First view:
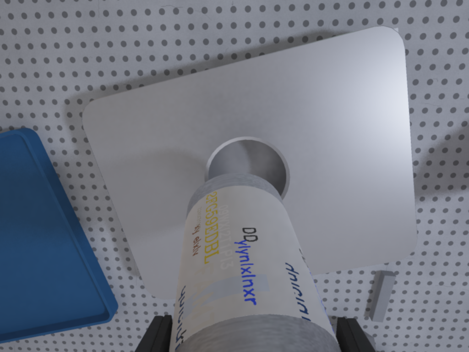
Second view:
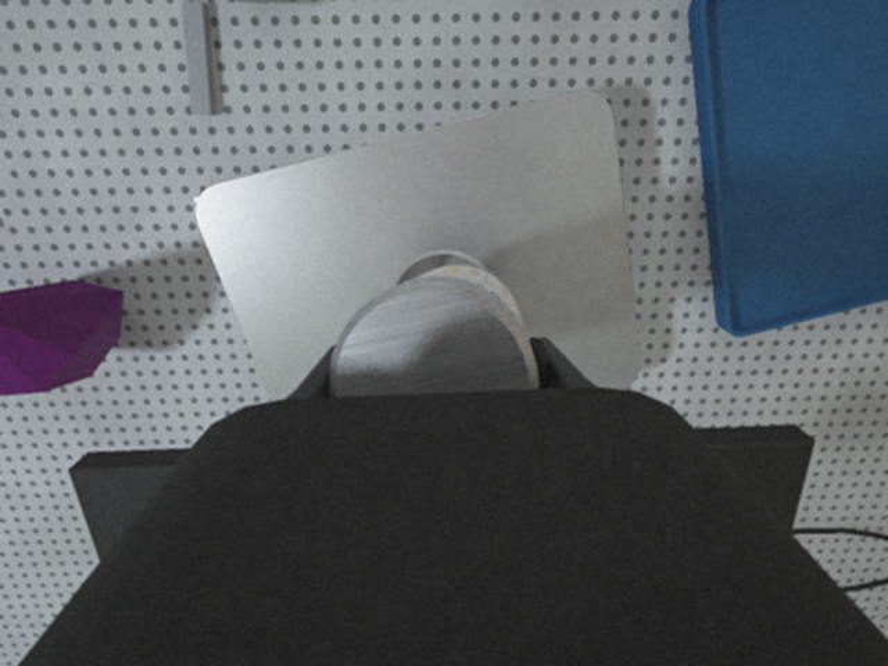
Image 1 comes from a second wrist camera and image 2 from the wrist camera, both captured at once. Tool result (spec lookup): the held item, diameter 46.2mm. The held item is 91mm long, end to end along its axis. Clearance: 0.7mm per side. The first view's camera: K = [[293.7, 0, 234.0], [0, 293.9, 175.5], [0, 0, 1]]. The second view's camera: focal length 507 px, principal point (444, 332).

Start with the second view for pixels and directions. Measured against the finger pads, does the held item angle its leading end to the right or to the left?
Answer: Right
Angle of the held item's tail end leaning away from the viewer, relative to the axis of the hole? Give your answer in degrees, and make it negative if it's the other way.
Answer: -11
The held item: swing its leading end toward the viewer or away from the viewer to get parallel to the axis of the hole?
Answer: Toward
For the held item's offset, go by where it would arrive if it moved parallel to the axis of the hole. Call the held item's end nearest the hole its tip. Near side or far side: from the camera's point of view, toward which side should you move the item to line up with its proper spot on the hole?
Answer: Far side
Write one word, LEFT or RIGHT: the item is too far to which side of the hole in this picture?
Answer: RIGHT
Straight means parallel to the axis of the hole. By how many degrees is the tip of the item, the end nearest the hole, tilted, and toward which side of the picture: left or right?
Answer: 6° to the right
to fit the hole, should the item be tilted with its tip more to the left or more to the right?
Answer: left
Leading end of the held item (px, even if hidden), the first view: (235, 213)
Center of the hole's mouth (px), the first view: (246, 178)
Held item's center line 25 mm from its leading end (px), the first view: (239, 248)
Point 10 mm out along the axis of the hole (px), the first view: (246, 184)
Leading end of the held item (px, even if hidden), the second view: (459, 323)
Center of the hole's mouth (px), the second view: (444, 305)
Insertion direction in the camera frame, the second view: [-0.02, -0.35, 0.94]
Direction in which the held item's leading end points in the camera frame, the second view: [0.10, -0.17, 0.98]
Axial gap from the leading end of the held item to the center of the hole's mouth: 39.0 mm
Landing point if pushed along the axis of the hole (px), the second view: (455, 295)
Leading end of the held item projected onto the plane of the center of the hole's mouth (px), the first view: (238, 186)
